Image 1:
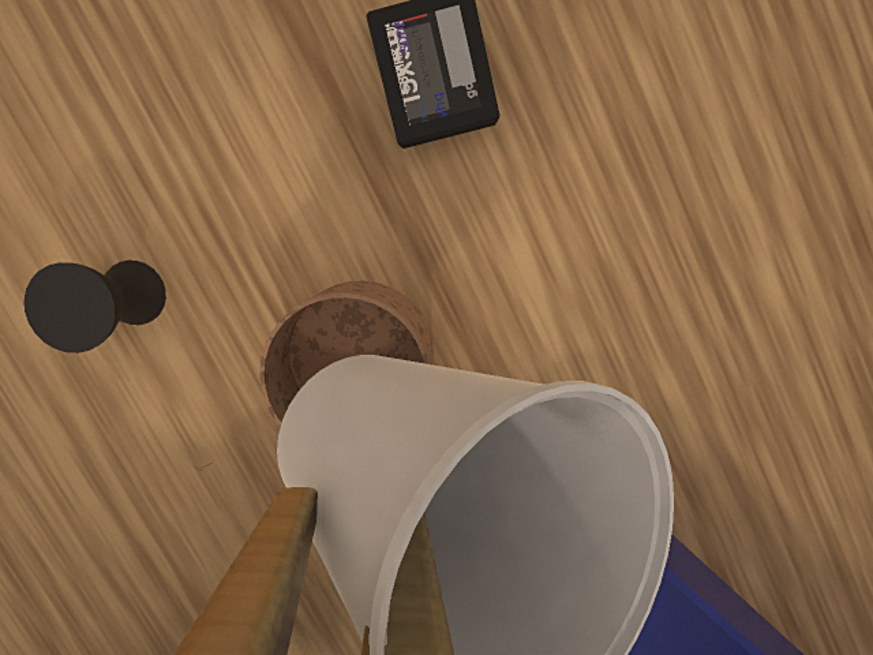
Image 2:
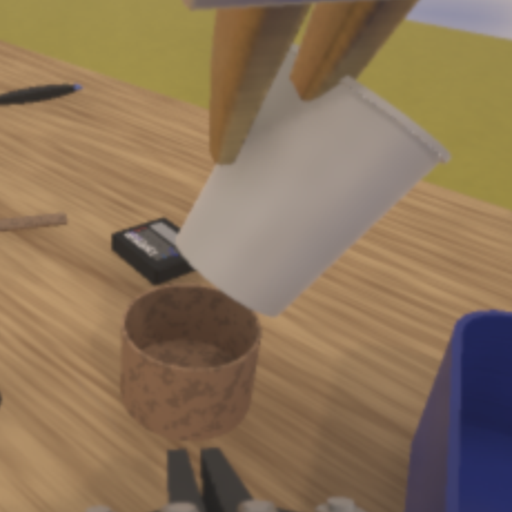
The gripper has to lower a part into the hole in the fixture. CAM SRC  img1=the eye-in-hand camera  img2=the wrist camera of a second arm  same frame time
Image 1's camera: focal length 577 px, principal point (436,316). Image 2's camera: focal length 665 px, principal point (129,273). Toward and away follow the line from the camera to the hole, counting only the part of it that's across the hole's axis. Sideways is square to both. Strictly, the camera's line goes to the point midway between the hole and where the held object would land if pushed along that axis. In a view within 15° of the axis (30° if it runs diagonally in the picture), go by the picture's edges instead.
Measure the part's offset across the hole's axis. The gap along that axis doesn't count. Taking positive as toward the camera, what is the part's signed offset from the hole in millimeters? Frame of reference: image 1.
-3.5 mm
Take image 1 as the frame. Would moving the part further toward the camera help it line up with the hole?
Yes
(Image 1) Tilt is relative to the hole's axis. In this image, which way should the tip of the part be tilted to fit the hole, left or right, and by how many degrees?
Right, 30 degrees
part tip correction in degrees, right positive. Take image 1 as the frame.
30
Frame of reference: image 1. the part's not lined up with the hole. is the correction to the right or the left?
to the left
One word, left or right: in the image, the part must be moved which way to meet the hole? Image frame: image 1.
left
